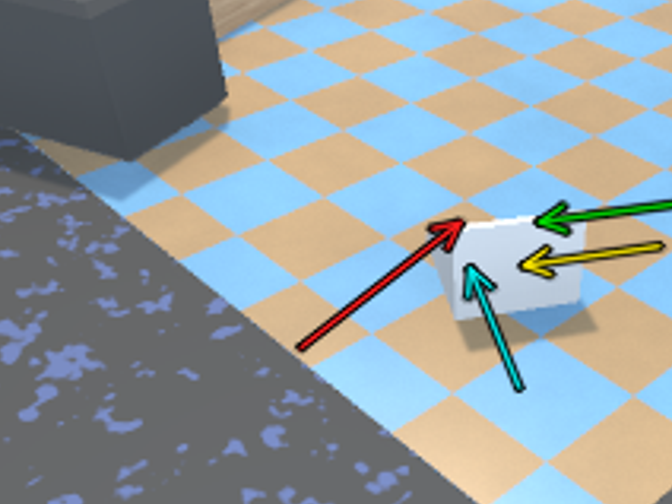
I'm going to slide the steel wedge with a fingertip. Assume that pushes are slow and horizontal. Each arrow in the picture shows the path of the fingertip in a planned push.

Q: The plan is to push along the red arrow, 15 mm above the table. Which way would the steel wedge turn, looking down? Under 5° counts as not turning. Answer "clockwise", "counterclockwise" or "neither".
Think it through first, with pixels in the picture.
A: The push goes from (300, 347) to (459, 223).
In the picture, it goes mostly right.
The center of mass is at (505, 251). Projected to the push's height, it's at (505, 231).
The push's line passes above the center of mass.
Pushing right, above the center of mass, turns it clockwise.
Answer: clockwise
